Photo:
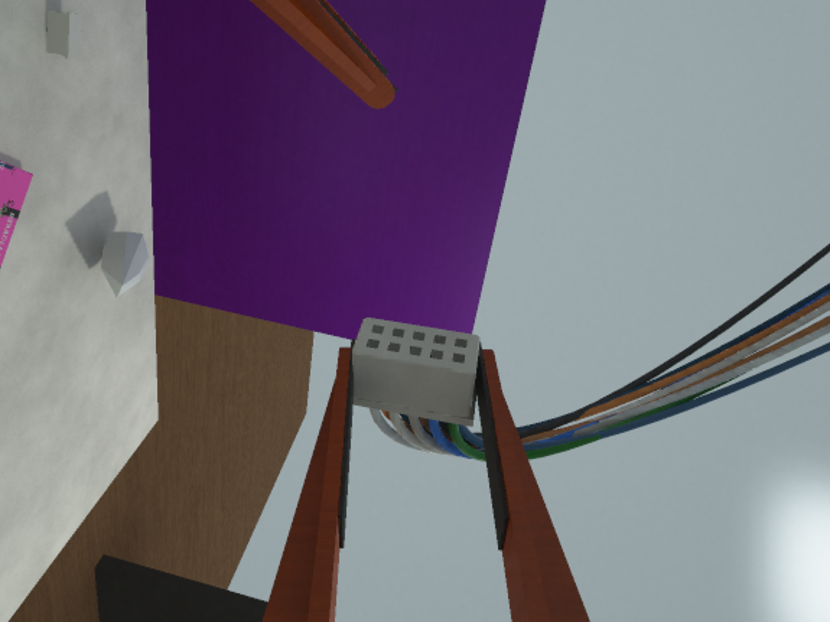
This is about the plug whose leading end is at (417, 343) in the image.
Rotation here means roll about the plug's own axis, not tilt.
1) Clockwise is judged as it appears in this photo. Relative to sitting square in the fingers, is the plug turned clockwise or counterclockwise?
clockwise

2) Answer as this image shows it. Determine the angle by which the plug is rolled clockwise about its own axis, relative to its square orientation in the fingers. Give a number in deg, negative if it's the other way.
12
